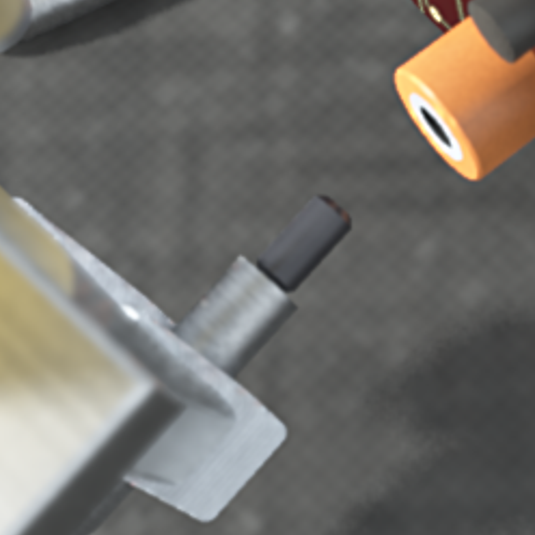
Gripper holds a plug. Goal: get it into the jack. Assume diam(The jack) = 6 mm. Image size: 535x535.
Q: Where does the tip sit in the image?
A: [338, 206]

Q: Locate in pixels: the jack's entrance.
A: [436, 127]

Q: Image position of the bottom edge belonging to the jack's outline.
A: [452, 148]

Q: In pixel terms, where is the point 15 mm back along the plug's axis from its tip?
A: [244, 309]

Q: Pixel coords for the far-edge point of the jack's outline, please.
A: [431, 130]

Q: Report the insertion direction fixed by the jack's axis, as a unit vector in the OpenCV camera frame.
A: [0.76, -0.58, 0.30]

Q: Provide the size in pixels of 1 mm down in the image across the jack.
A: 8.9

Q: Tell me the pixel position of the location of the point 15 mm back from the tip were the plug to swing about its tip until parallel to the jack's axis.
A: [227, 290]

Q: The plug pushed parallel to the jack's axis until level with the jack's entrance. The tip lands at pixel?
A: [437, 132]

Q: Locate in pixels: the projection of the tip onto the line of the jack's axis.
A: [336, 202]

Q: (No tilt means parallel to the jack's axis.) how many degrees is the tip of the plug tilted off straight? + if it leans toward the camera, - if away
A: +4.1°

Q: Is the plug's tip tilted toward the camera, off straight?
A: Yes.

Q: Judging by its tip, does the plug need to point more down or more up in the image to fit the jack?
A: down
